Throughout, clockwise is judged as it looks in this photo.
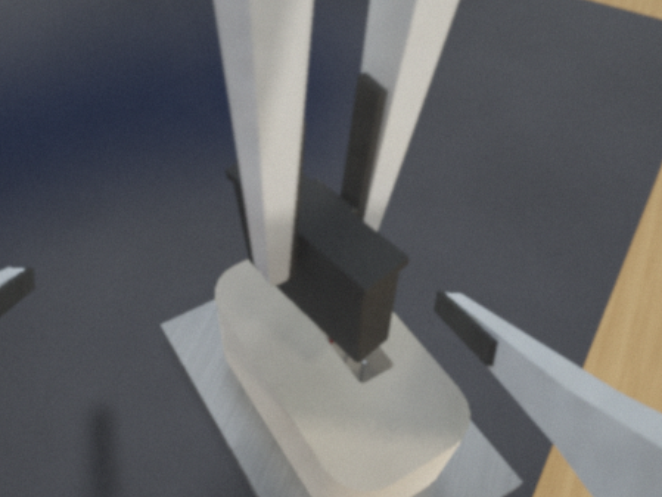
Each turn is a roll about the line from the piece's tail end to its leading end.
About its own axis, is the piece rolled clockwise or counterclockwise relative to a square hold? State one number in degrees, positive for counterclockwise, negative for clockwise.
9

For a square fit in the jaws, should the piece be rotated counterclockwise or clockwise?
clockwise
